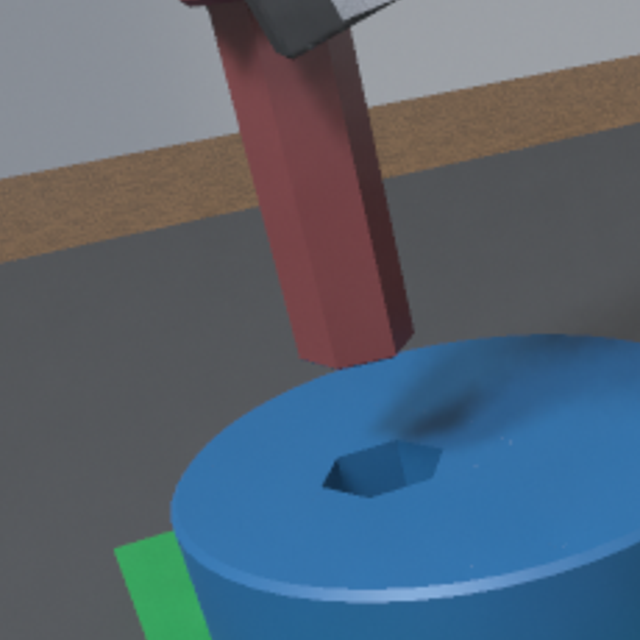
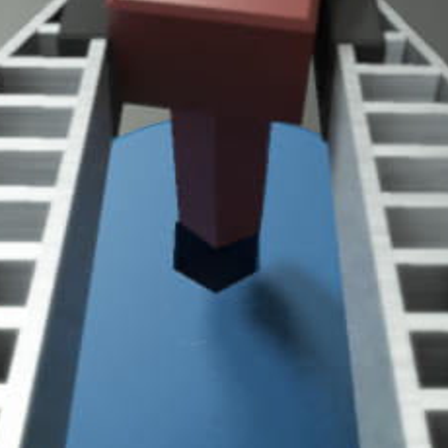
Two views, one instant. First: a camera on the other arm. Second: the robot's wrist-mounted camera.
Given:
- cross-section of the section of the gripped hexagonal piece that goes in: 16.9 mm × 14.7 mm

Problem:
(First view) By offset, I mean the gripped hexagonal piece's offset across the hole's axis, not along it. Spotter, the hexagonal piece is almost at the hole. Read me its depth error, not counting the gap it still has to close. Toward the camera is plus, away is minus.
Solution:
-1 mm
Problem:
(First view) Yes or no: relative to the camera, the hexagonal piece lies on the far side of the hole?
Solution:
Yes
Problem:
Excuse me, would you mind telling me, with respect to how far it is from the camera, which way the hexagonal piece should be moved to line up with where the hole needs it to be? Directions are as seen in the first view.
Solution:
Nearer the camera
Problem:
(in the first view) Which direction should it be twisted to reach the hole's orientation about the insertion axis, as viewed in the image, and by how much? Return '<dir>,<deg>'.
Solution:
counterclockwise,7.4
